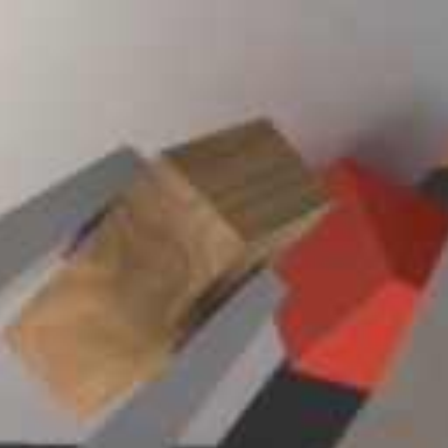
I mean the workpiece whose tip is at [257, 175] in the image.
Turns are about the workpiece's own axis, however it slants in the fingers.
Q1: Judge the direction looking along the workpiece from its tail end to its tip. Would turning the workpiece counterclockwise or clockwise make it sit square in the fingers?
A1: clockwise
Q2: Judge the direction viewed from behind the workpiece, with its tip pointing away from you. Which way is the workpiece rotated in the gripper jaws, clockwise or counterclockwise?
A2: counterclockwise
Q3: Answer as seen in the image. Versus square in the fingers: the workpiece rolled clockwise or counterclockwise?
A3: clockwise
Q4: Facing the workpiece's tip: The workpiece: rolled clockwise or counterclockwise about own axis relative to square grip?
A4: clockwise
